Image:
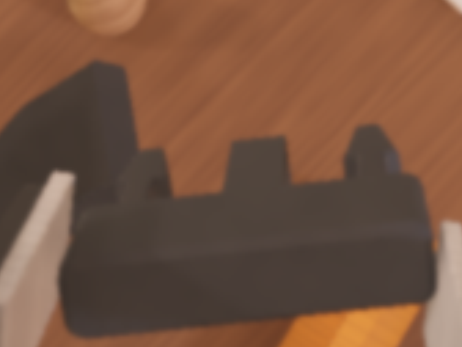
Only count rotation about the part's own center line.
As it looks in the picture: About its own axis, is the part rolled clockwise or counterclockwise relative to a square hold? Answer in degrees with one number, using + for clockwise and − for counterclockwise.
-14
